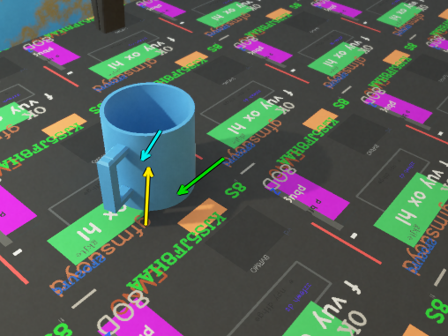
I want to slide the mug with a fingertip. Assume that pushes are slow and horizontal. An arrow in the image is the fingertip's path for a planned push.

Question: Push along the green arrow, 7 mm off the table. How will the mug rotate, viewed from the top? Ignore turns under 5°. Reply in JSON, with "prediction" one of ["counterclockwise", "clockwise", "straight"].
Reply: {"prediction": "clockwise"}
